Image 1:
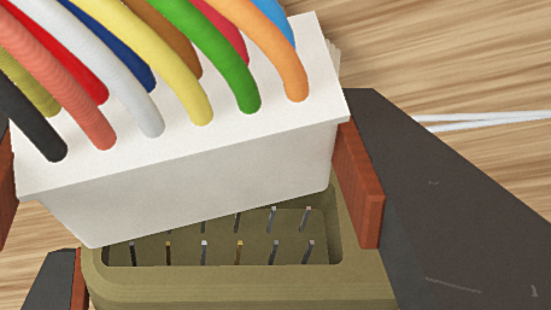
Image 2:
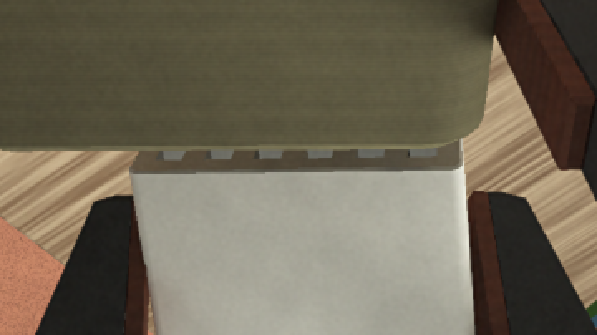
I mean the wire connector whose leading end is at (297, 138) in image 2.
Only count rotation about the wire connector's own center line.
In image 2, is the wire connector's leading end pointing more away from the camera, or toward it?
toward
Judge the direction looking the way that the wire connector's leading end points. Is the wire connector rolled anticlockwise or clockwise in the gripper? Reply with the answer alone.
anticlockwise
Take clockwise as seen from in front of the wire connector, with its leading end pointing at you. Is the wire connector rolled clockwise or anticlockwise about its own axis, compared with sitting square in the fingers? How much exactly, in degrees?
clockwise, 12°
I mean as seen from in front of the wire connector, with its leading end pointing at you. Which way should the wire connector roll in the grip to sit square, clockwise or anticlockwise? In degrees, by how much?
anticlockwise, 12°
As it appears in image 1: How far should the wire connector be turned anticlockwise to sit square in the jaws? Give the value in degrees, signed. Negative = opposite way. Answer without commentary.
-12
